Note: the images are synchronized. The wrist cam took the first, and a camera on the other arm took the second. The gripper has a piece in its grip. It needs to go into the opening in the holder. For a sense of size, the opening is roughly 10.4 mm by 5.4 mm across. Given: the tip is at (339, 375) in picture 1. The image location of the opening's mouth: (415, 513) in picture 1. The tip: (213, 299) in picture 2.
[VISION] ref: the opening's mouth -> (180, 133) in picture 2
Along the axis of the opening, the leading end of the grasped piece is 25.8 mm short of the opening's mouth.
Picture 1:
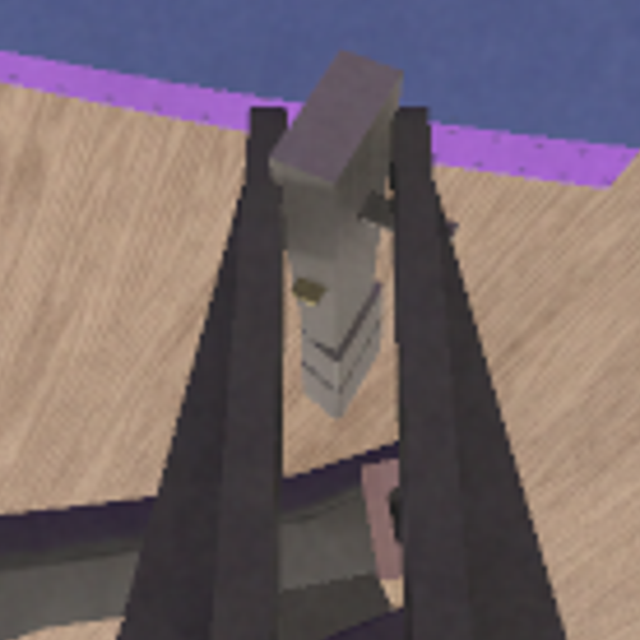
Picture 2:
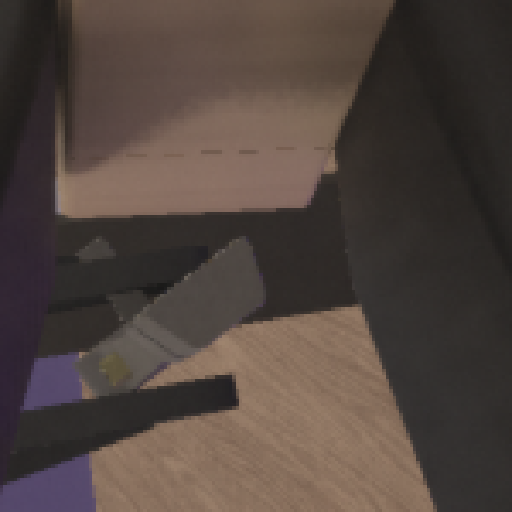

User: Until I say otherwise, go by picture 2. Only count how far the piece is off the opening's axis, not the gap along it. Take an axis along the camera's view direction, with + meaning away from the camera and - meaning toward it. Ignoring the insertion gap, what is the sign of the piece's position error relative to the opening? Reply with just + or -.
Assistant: -
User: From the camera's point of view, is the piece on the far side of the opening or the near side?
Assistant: The near side
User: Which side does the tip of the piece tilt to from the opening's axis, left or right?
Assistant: right
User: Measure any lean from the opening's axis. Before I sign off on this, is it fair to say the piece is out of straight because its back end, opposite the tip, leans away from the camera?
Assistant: Yes
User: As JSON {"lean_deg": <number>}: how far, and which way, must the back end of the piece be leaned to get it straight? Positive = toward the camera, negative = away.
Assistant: {"lean_deg": 8}
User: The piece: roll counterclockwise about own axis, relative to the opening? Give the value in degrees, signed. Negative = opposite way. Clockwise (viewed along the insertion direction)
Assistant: -34
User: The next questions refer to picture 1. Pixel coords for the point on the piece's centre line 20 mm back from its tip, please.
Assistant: (338, 267)
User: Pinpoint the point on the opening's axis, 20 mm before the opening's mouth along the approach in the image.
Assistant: (386, 430)
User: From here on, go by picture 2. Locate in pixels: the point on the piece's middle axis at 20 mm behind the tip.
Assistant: (174, 326)
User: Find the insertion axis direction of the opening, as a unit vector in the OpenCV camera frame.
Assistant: [0.02, -0.40, -0.92]
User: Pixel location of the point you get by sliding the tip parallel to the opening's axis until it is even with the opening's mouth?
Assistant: (252, 179)
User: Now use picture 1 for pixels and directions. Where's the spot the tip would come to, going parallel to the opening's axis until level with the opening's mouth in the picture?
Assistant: (381, 489)
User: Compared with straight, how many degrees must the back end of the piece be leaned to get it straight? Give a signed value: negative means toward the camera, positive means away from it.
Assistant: +5°
